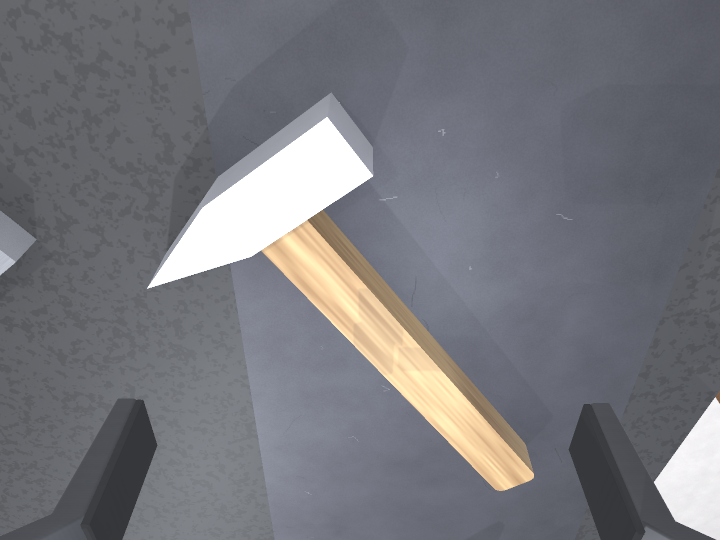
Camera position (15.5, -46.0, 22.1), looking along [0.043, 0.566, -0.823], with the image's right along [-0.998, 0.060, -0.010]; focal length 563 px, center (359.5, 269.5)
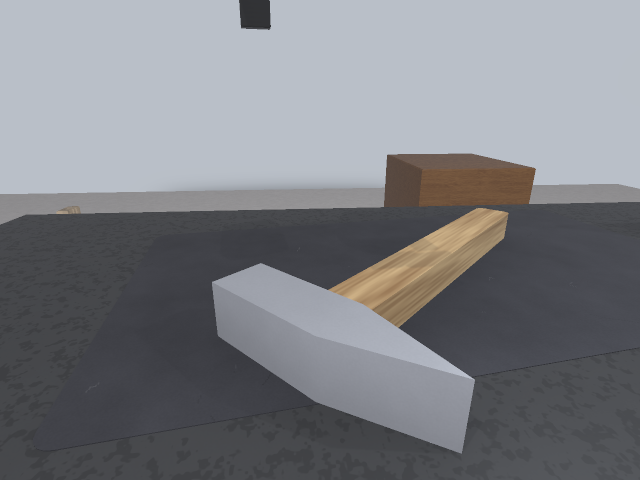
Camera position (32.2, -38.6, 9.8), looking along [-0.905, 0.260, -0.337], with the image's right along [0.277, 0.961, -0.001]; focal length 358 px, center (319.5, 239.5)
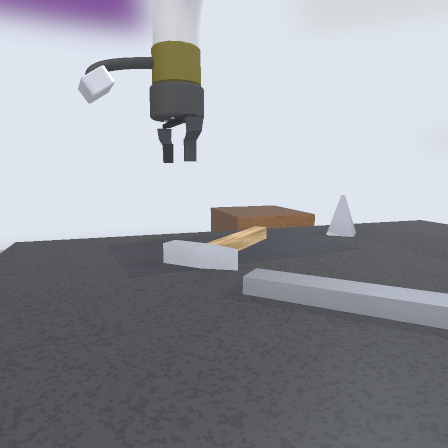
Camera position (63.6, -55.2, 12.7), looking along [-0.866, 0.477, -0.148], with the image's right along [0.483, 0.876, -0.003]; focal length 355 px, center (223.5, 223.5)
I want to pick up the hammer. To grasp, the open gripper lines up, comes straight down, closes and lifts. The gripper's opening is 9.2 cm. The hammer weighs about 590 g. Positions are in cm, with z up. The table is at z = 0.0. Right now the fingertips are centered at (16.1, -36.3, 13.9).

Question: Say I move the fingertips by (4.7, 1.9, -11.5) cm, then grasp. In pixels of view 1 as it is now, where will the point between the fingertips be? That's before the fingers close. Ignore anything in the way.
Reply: (252, 236)

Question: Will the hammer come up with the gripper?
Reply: Yes.

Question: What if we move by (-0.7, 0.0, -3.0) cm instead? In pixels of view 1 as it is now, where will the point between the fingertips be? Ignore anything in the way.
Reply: (390, 333)

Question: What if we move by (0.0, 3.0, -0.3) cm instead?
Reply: (369, 494)

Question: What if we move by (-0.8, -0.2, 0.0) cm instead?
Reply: (400, 418)

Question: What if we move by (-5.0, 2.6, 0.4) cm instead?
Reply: (584, 506)

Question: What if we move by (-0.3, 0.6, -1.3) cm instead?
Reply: (376, 399)

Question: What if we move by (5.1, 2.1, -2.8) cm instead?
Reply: (186, 402)
